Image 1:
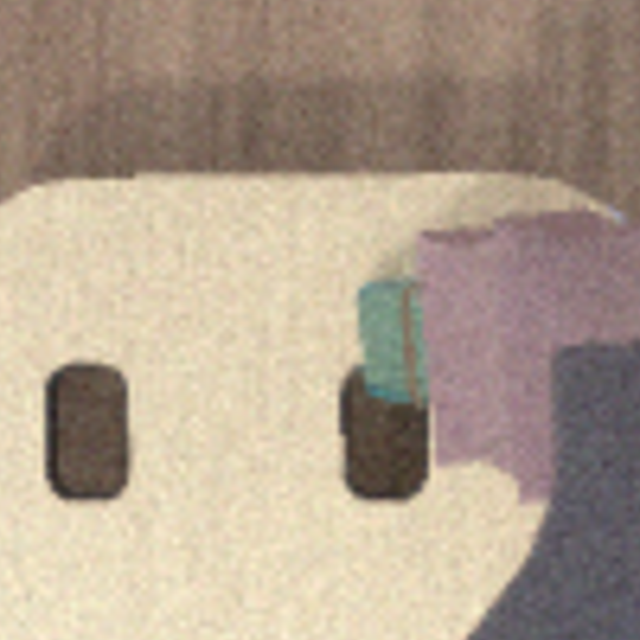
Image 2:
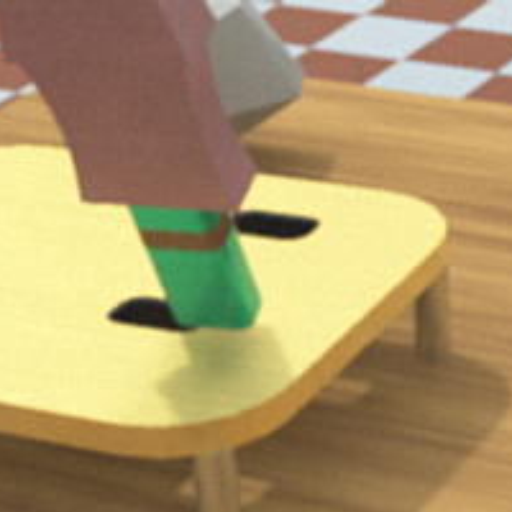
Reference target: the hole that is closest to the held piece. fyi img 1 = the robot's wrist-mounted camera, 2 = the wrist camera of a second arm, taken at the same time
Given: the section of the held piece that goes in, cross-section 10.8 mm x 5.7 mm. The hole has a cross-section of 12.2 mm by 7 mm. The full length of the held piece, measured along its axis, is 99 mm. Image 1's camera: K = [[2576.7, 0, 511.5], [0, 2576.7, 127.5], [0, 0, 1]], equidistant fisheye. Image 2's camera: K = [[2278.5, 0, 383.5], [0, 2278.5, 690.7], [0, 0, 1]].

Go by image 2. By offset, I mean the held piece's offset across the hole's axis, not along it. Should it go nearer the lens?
No
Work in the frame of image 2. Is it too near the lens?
Yes
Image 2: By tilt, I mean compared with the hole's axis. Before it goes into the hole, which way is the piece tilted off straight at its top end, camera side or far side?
Camera side
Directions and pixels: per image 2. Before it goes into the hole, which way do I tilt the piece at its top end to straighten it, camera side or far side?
Far side
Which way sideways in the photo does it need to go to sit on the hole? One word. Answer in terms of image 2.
left
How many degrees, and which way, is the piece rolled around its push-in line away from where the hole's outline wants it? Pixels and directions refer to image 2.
5° counterclockwise.
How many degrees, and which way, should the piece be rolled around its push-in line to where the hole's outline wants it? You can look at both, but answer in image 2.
5° clockwise.
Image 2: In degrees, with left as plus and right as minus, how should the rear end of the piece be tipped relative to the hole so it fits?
-12°
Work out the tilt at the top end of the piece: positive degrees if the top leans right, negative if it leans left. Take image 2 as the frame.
-12°
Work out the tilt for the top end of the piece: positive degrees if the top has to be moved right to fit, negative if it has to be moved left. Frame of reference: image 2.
+12°
